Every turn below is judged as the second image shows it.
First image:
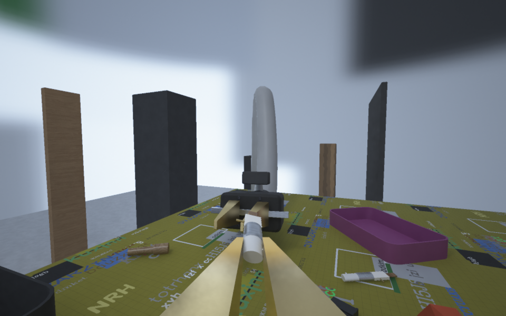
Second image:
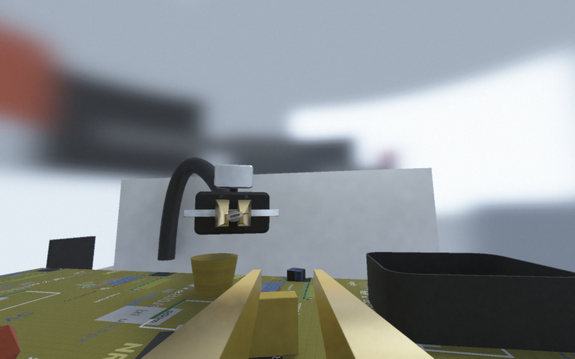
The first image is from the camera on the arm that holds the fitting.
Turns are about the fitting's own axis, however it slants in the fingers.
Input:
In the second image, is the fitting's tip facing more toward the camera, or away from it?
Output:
toward
